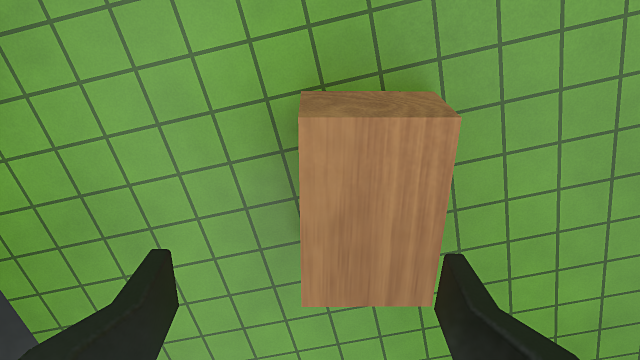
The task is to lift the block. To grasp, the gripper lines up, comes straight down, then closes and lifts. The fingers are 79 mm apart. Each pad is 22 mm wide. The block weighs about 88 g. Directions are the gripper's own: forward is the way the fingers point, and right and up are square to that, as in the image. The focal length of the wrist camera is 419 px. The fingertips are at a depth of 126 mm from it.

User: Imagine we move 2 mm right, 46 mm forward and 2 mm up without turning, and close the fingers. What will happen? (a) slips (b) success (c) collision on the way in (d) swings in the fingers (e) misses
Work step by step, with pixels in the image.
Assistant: Open fingertips: (214, 199) and (414, 203)
Their height above the table: 20 mm
Way in: a finger hits the block at (422, 246).
Answer: c
